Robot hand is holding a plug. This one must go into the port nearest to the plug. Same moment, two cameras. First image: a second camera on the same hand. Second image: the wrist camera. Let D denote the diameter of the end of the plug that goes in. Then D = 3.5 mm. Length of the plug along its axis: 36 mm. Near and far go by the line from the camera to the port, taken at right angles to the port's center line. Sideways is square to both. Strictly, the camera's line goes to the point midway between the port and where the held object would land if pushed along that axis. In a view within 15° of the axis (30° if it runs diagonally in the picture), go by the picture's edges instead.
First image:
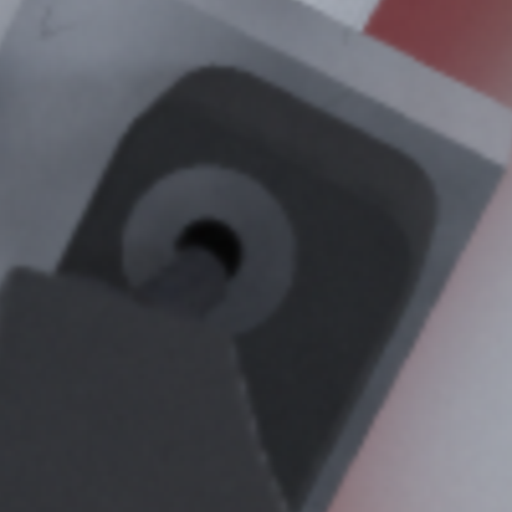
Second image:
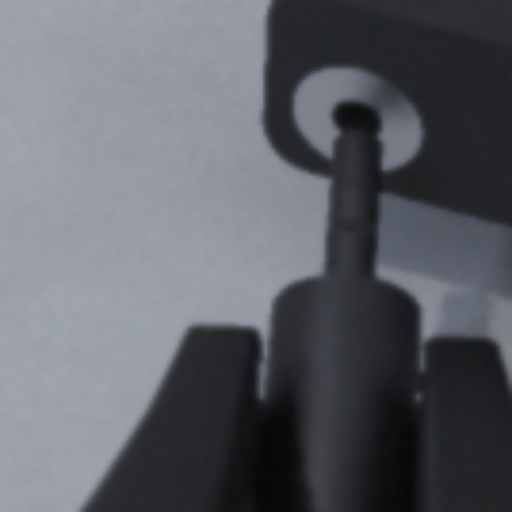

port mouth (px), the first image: x=208, y=252
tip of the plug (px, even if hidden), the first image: x=202, y=276
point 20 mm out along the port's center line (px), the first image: x=151, y=334
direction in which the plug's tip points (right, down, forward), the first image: [0.40, -0.24, 0.88]
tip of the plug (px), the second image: x=358, y=138
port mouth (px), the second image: x=357, y=119
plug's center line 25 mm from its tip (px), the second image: x=336, y=465
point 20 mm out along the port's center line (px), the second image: x=259, y=320
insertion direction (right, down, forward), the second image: [0.26, -0.62, 0.74]
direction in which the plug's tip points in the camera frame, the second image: [0.02, -0.79, 0.61]
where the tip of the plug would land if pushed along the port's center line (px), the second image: x=368, y=118
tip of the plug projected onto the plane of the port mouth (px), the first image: x=208, y=268
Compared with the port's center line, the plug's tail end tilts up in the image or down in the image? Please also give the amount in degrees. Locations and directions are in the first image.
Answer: down, 8 deg
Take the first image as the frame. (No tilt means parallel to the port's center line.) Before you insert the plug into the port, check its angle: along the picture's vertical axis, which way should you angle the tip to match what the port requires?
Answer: Down
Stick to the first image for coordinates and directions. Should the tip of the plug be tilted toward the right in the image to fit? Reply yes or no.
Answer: no
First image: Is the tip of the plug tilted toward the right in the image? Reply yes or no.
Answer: yes
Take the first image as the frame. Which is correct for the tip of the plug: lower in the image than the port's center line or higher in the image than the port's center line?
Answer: lower
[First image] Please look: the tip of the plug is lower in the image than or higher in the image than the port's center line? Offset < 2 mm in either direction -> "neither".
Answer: neither
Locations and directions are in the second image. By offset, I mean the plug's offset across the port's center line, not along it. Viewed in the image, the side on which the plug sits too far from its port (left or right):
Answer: Right
